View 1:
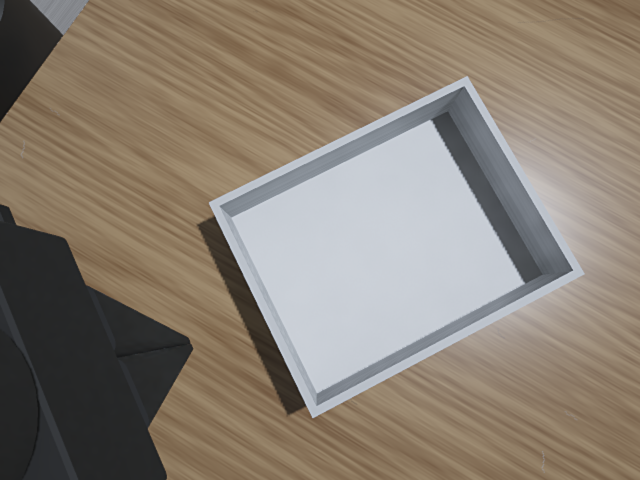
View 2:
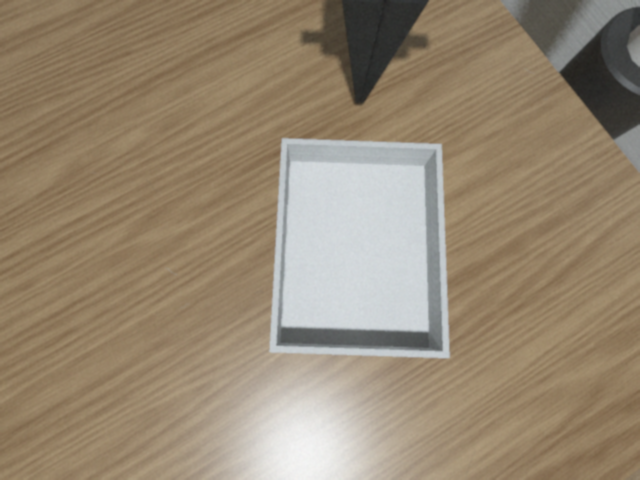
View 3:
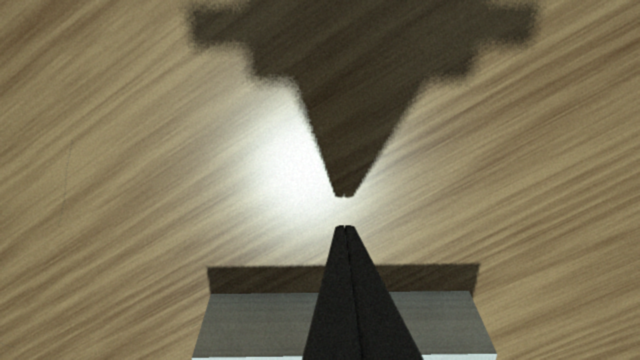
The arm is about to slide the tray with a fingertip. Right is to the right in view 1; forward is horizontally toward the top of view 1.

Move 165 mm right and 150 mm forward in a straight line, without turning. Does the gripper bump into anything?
Yes.
